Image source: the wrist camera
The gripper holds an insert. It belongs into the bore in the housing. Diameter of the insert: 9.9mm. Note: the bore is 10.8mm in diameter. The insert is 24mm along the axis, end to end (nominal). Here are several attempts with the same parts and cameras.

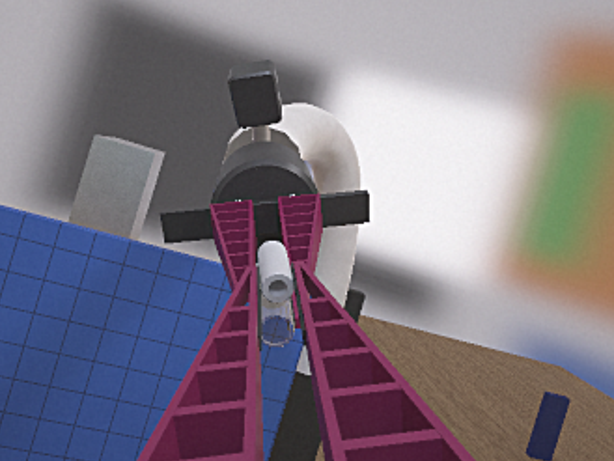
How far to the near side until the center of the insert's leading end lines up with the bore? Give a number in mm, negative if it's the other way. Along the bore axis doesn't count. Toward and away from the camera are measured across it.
-33.7

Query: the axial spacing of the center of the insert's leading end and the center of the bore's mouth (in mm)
4.6

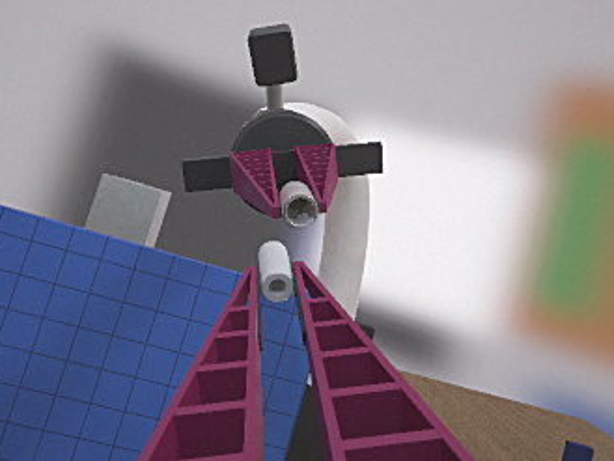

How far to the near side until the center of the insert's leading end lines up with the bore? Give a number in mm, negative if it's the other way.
6.6

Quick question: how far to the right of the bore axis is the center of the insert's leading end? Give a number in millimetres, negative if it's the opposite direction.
-13.1

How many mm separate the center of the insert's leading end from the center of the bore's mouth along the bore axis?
Unclear when looking along the axis: roughly 18 to 37 mm. A look from the side would help.

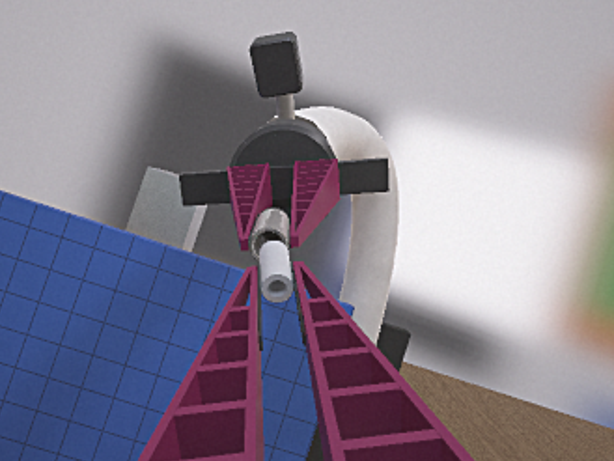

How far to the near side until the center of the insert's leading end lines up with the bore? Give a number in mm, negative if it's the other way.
-1.1

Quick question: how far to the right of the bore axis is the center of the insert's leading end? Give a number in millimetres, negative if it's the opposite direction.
2.5

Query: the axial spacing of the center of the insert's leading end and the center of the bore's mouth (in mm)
9.5

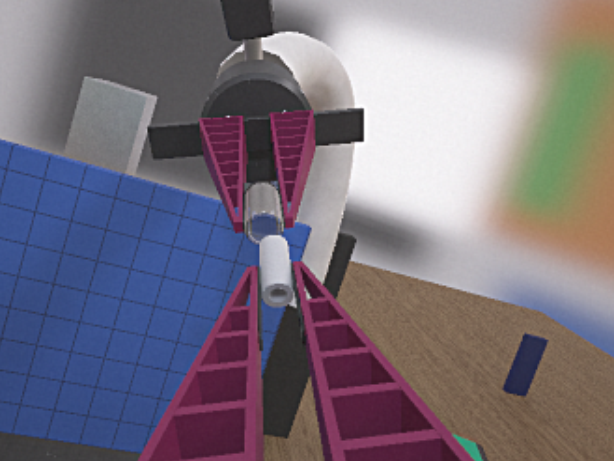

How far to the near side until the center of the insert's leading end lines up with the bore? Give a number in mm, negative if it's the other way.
0.7

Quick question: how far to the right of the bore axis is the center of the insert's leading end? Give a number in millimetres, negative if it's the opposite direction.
2.7

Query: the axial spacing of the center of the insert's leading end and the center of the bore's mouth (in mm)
11.3
